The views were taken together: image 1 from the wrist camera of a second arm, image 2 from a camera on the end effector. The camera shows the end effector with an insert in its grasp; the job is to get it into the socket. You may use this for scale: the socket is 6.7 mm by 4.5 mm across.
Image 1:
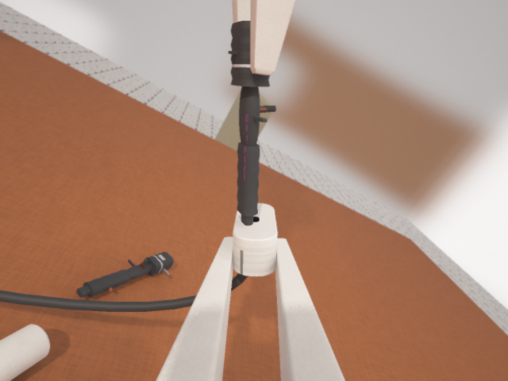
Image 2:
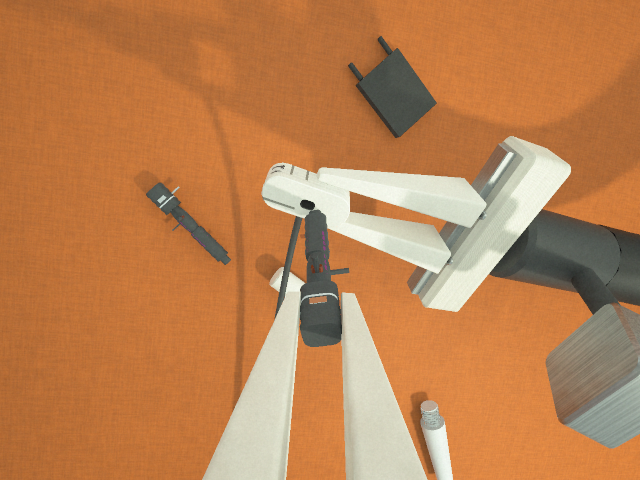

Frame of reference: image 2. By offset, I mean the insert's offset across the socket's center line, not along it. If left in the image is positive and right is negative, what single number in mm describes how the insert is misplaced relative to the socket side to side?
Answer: -4.3 mm
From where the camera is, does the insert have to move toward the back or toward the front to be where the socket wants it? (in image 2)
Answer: front
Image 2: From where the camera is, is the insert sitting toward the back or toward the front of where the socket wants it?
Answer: back
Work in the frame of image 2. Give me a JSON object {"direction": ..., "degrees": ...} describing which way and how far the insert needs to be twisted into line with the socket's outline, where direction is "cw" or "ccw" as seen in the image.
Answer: {"direction": "cw", "degrees": 27.7}
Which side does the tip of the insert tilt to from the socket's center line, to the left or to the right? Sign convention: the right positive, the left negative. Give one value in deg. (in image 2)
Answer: -5.3
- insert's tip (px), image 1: [247, 222]
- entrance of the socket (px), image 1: [253, 219]
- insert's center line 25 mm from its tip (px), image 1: [248, 167]
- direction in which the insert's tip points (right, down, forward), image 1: [-0.03, 0.93, 0.37]
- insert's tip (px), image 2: [315, 213]
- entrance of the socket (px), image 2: [307, 204]
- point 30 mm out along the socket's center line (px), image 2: [301, 239]
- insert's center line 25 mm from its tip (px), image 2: [316, 243]
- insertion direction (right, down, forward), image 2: [0.05, -0.57, 0.82]
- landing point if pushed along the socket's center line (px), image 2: [315, 212]
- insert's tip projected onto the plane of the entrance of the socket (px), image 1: [247, 223]
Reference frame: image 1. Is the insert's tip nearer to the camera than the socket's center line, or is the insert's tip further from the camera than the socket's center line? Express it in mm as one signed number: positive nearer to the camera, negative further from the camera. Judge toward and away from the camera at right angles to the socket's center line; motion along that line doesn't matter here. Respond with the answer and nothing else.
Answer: 5.0
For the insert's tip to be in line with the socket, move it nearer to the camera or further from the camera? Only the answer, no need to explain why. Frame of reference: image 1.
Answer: further
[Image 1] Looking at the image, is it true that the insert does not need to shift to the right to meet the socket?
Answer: No
